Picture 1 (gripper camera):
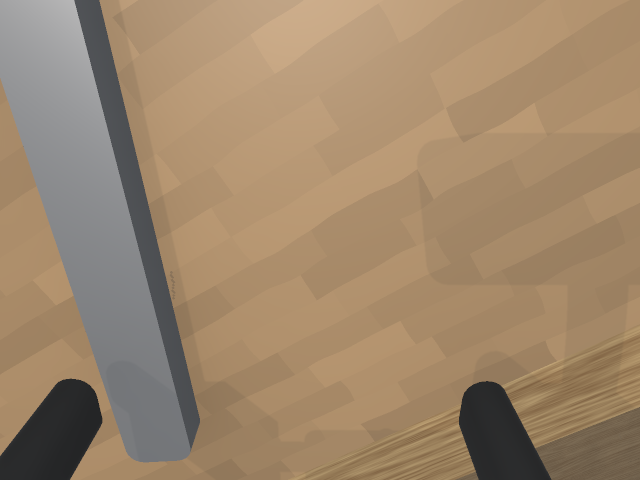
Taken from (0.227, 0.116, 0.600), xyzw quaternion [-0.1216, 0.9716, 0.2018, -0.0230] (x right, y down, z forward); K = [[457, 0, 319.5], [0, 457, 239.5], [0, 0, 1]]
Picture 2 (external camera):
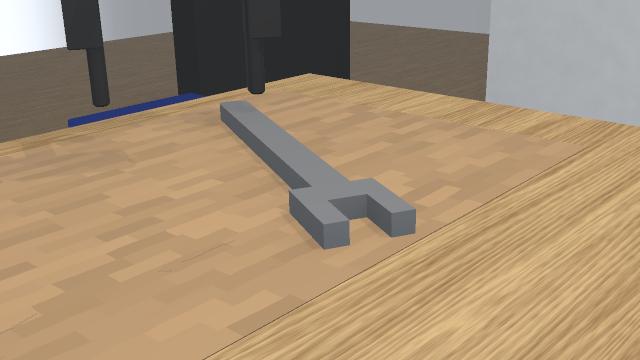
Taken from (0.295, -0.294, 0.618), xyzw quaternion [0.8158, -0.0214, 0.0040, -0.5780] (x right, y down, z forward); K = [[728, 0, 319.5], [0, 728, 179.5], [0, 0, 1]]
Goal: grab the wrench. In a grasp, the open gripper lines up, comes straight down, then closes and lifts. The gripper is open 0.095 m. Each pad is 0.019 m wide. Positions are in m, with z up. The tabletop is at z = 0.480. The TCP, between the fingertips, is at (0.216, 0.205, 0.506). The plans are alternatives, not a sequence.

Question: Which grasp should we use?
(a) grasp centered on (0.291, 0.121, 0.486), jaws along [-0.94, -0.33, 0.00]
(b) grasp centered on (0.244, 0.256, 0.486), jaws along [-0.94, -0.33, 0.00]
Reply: (a)

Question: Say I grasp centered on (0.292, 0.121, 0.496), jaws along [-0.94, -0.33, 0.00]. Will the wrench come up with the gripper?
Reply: No.

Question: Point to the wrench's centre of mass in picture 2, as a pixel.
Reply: (290, 159)

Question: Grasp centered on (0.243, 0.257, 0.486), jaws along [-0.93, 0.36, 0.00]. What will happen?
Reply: A finger catches its edge, and pushes it aside.

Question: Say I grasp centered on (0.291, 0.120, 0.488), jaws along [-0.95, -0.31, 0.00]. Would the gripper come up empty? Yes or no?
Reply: No

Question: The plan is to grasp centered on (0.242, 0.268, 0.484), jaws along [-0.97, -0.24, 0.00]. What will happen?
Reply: The fingers miss it, and close on air.

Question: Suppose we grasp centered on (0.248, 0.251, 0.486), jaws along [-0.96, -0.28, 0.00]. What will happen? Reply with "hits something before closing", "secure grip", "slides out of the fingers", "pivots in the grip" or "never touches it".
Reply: pivots in the grip

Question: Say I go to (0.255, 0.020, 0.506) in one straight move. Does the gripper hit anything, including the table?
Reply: No

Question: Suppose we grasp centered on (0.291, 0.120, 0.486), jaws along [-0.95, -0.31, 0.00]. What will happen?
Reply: It's held firmly, and lifts cleanly.
